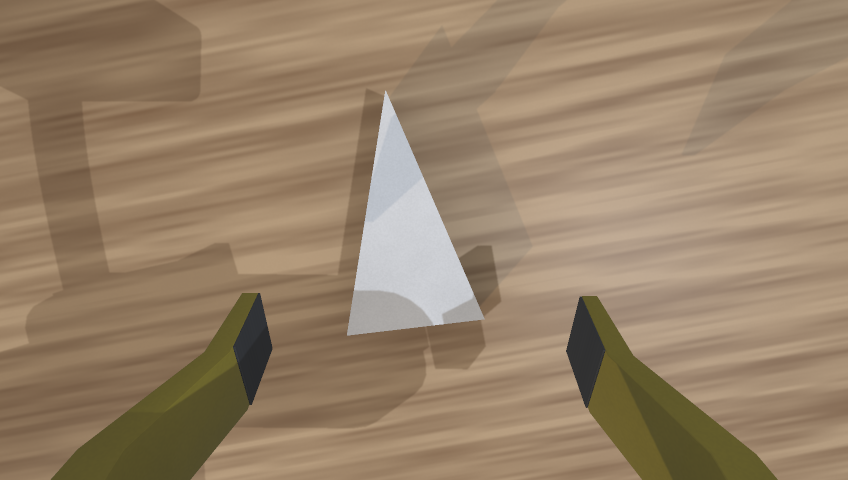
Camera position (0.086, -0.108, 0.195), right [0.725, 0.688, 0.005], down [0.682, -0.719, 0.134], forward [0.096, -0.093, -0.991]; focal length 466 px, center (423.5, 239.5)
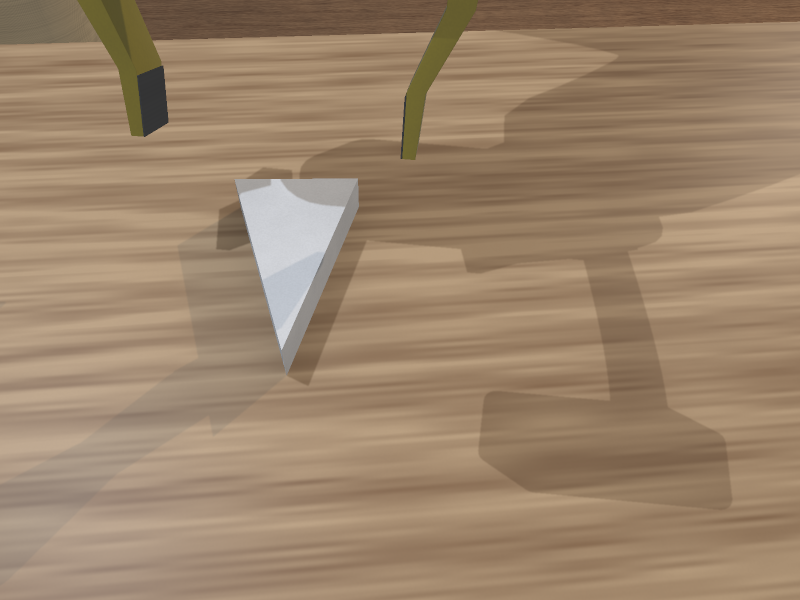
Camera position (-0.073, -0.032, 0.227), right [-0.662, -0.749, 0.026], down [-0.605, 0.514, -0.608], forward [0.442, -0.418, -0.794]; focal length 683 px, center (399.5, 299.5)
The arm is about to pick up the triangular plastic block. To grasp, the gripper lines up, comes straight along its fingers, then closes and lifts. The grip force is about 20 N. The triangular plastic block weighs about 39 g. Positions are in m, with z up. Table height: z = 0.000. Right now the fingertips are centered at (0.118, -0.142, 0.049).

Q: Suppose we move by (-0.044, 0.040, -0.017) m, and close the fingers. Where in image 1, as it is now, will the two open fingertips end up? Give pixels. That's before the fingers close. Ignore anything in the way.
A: (262, 139) and (551, 143)

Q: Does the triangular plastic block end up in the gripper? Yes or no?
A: No
